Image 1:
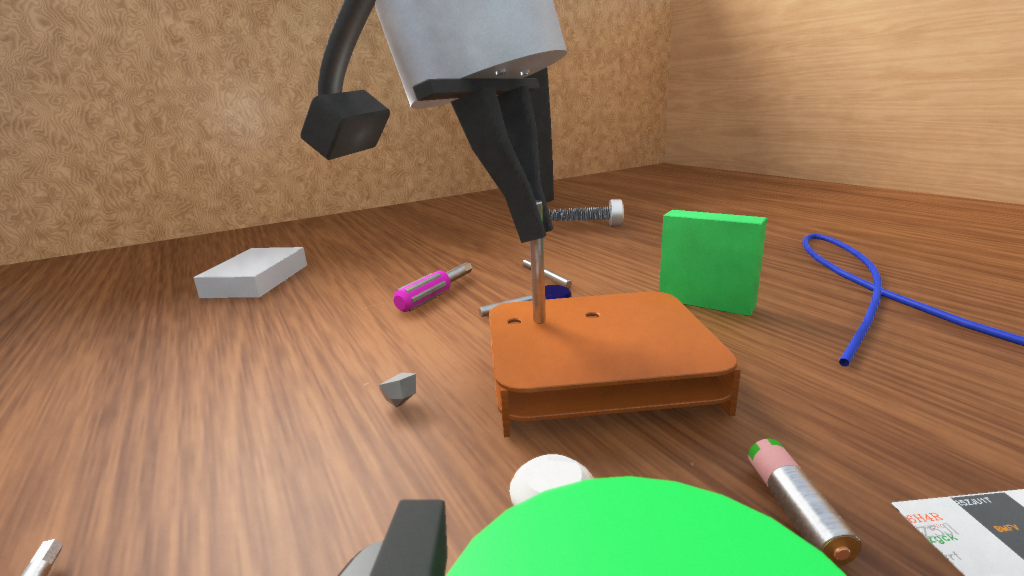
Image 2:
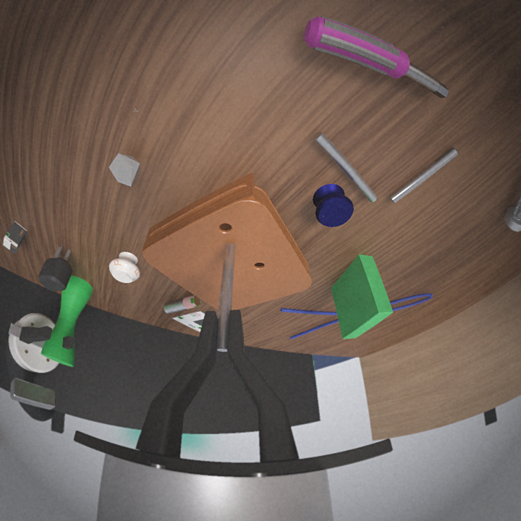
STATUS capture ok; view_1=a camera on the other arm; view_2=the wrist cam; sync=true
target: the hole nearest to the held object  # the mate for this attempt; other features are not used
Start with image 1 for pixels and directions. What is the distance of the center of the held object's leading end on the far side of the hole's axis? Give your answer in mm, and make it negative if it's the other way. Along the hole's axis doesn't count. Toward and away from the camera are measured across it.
-3.9

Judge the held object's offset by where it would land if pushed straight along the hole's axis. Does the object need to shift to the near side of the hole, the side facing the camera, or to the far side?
far

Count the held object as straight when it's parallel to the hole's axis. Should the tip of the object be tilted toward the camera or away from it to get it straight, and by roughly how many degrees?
Toward the camera, 3°

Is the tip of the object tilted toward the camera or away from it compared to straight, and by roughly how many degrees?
Away from the camera, 3°

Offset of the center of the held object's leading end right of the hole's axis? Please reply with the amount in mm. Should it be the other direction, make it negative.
14.5
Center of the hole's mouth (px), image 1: (514, 321)
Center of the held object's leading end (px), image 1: (539, 321)
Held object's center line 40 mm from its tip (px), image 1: (537, 255)
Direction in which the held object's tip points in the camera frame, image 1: [0.06, 0.92, 0.40]
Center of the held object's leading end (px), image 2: (230, 245)
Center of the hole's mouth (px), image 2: (225, 228)
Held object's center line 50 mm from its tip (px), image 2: (224, 315)
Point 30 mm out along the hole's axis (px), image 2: (222, 267)
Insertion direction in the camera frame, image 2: [-0.05, -0.79, 0.61]
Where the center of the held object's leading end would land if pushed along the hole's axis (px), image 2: (230, 244)
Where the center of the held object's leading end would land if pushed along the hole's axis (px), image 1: (539, 323)
